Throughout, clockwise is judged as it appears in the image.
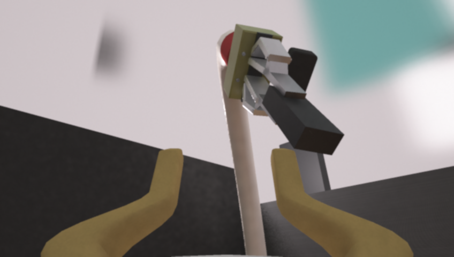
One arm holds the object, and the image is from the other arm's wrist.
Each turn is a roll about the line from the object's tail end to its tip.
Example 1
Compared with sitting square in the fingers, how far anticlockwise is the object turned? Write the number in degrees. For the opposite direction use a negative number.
-7
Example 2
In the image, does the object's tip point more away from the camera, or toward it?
Toward
